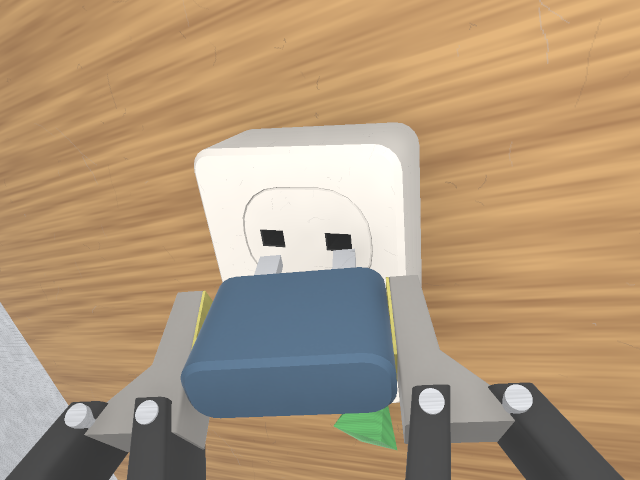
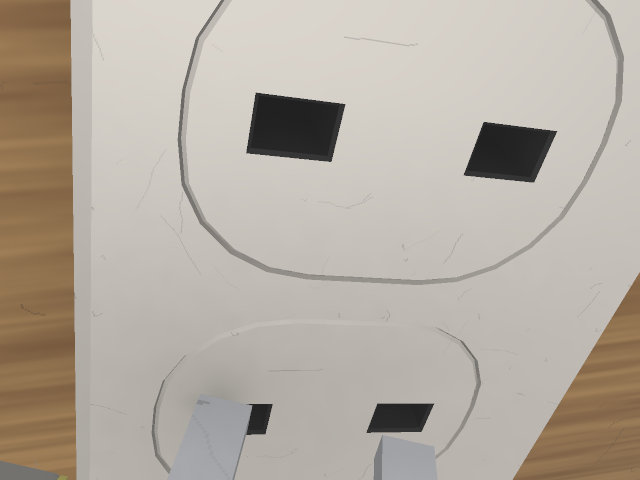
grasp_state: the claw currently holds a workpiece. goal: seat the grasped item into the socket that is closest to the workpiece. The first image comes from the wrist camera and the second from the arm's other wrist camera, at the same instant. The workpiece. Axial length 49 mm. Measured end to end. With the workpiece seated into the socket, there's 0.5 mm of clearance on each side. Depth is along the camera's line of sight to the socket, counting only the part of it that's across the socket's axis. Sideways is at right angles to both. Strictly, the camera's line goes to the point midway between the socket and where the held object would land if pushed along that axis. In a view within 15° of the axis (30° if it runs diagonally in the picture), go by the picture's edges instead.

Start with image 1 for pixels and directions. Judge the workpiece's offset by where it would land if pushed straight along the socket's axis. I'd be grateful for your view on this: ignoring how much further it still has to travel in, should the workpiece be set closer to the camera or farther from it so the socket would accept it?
closer
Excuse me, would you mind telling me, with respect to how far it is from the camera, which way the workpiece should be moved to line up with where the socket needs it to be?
Nearer the camera
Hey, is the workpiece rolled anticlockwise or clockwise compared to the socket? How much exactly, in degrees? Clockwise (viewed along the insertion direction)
0 degrees
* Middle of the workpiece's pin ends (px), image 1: (307, 257)
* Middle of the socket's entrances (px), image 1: (304, 240)
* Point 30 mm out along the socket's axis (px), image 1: (257, 293)
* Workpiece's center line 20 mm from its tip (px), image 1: (301, 299)
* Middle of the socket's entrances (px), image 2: (321, 418)
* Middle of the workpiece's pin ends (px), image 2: (314, 429)
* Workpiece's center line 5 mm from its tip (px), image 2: (310, 461)
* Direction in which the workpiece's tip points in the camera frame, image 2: [0.10, -0.46, 0.88]
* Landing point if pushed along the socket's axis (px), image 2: (308, 401)
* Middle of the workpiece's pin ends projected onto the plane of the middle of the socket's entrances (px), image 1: (313, 250)
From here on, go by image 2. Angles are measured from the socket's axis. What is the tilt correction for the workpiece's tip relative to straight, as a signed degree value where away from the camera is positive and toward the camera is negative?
-10°
